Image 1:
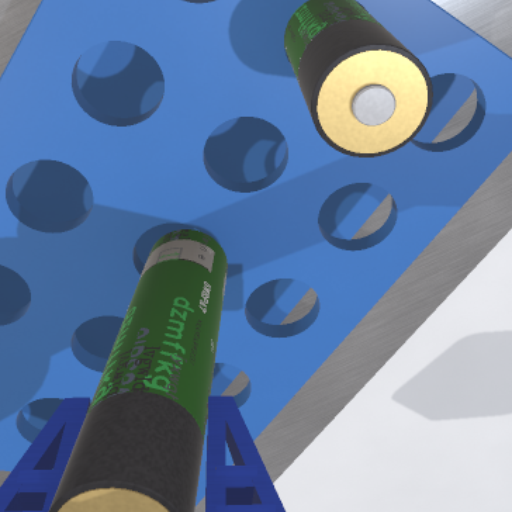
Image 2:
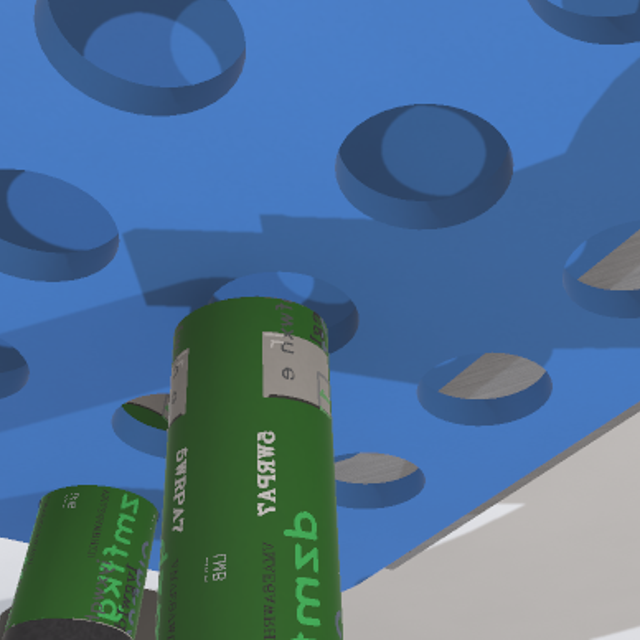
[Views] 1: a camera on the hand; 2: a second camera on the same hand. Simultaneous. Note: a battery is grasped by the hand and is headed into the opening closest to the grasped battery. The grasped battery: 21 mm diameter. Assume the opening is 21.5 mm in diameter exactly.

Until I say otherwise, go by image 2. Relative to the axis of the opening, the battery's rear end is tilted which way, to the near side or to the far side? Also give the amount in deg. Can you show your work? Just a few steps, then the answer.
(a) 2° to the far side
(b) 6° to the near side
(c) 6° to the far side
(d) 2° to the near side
If it were straight, the battery would be seen about 55° from end-on
It's seen about 61° from end-on
Its rear end leans 61 - 55 = 6° to the far side, so its tip points to the near side
So: c
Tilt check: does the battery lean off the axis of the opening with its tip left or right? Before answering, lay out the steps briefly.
Tip at (251, 333)
30 mm back along its center line: (250, 555)
If it were straight, that would be at (223, 547)
The difference has a component of 28.4 px right
At about 8.57 px/mm, that's 28.4 / 8.57 = 3.3 mm
Its rear end leans asin(3.3 / 30) = 6° that way, so its tip points left
So: left
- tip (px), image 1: (188, 264)
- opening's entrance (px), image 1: (173, 256)
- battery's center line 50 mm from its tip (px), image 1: (147, 422)
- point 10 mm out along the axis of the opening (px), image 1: (170, 282)
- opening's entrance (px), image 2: (283, 319)
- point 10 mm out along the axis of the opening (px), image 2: (276, 380)
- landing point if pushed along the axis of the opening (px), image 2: (253, 317)
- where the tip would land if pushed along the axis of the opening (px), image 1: (188, 257)
